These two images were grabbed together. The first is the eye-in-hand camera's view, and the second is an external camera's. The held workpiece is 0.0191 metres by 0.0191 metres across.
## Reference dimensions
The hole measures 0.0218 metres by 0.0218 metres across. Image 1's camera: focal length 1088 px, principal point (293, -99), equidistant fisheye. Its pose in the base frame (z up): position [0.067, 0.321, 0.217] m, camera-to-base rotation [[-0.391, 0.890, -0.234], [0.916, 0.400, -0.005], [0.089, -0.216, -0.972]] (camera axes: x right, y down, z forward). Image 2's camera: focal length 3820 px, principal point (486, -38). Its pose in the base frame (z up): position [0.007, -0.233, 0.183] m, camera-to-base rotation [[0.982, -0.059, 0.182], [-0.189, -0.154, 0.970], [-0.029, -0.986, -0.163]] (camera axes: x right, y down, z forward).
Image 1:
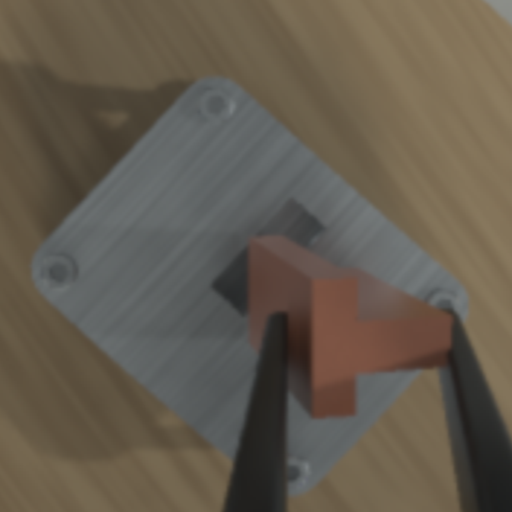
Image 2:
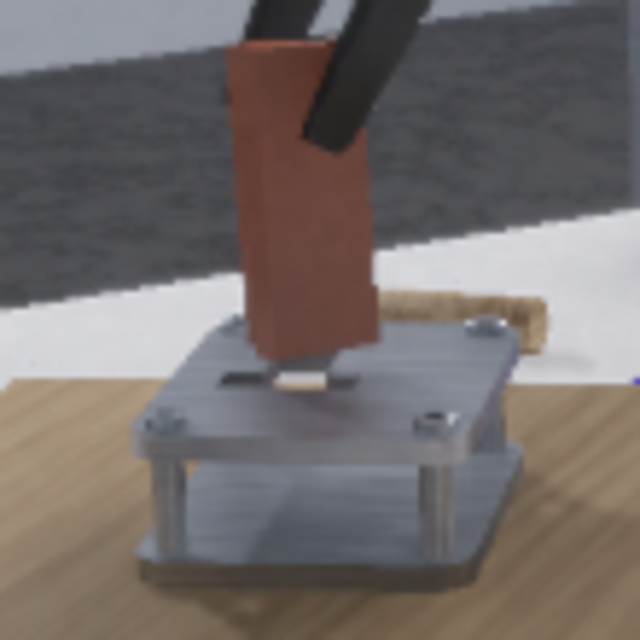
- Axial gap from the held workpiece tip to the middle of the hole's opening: 3.2 mm

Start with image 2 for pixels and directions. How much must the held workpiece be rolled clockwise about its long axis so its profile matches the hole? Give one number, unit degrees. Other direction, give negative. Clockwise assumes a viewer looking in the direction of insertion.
+42
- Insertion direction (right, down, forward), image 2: [0.03, 0.99, 0.16]

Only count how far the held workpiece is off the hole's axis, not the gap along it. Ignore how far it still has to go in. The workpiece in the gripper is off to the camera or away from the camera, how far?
Away from the camera, 1.3 mm.

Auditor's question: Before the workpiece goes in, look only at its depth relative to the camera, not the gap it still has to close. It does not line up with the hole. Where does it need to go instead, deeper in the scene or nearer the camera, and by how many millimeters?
Nearer the camera, 1.3 mm
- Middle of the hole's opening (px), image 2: (296, 369)
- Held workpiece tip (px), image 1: (303, 288)
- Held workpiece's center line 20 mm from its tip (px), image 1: (331, 309)
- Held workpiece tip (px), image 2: (297, 347)
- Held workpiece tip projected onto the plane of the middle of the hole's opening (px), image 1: (301, 286)
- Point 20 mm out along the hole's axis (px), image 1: (307, 297)
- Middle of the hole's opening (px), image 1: (295, 281)
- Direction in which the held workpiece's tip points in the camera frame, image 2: [0.07, 1.00, 0.04]

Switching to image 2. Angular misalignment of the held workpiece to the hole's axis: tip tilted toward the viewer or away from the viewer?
Toward

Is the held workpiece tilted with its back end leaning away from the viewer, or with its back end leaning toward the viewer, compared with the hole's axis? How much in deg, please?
7° away
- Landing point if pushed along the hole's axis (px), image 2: (298, 367)
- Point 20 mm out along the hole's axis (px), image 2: (292, 245)
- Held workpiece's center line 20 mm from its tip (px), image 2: (288, 221)
